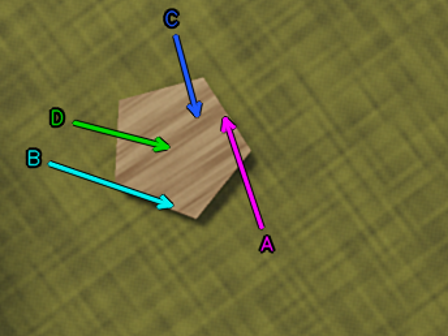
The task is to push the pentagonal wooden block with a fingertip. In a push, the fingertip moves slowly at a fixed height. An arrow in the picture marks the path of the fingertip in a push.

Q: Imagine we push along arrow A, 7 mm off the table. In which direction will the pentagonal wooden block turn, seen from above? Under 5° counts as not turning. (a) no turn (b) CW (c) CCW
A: c
